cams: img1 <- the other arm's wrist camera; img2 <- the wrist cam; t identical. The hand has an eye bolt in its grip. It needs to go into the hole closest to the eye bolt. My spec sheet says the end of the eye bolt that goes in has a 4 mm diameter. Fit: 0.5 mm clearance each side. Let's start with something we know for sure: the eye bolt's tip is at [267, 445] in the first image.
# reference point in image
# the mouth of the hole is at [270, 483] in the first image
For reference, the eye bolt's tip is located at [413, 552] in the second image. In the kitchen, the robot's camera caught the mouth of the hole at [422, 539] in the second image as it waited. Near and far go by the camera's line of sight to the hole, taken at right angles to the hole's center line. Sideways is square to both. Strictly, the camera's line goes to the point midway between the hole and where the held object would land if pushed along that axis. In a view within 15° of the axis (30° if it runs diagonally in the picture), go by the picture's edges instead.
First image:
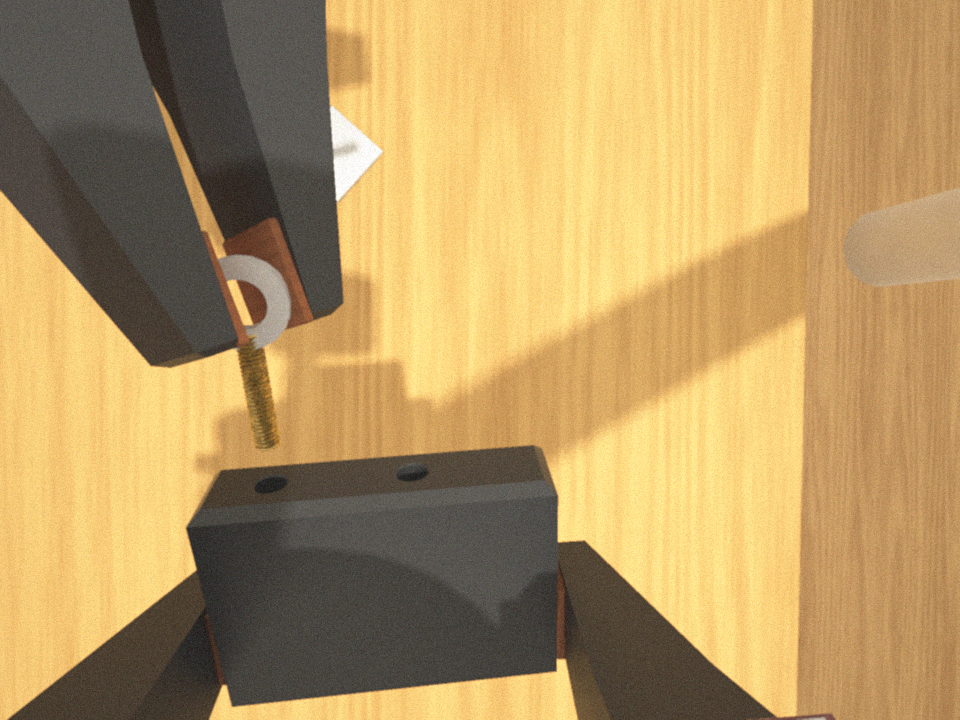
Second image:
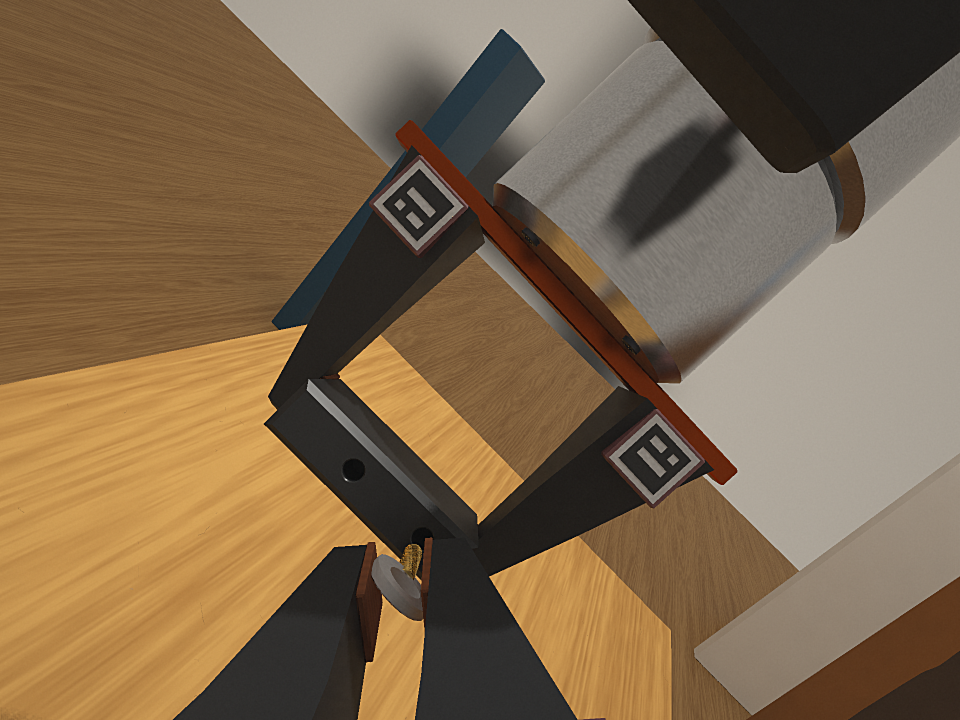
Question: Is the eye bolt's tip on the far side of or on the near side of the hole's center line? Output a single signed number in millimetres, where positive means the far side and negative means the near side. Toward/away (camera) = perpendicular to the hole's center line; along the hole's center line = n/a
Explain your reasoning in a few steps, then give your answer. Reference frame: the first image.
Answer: The first image: tip at [267, 445], hole at [270, 483]
The second image: tip at [413, 552], hole at [422, 539]
Let g be the gap along the axis, d the offset away from the first image's camera, and s the offset to the right in the first image
s ≈ 0.7 mm
In the first image it looks 5.9 mm out along the axis: 0.86 g + 0.51 d = 5.9
In the second image it looks 3.3 mm out along the axis: 0.25 g + 0.95 d - 0.18 s = 3.3
Solving: g = 5.6 mm, d = 2.1 mm
So: 2.1
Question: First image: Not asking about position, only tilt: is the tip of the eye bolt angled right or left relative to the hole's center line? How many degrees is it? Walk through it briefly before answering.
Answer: Tip at [267, 445]
20 mm back along its center line: [245, 323]
If it were straight, that would be at [244, 323]
The difference has a component of 1.0 px right
At about 7.41 px/mm, that's 1.0 / 7.41 = 0.1 mm
Its tail end leans asin(0.1 / 20) = 0° that way
So: 0°
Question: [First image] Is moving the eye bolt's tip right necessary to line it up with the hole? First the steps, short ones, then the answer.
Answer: Tip at [267, 445], hole at [270, 483]
Gap along the axis ≈ 5.6 mm
Pushed straight in, it lands at [273, 476]
Its miss has a component of 4.5 px right
Scale that way ≈ 6.79 px/mm
Offset = 4.5 / 6.79 = 0.7 mm
So: No
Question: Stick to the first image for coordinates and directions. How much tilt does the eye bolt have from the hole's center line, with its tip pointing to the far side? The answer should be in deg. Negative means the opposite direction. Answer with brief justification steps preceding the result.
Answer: If it were straight, the eye bolt would be seen about 63° from end-on
It's seen about 63° from end-on
Its tail end leans 63 - 63 = 0°
So: 0
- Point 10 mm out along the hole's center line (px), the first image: [259, 426]
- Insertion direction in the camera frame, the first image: [0.03, 0.93, 0.37]
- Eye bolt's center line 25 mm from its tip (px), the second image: [399, 590]
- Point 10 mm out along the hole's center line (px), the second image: [418, 550]
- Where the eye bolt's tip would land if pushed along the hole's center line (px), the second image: [415, 546]
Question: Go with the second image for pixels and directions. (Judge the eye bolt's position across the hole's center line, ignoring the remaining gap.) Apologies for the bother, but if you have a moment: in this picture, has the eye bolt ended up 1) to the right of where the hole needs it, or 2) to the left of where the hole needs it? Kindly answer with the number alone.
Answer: 2
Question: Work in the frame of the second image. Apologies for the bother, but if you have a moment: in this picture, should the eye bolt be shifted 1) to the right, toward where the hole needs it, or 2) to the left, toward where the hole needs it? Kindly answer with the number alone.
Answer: 1
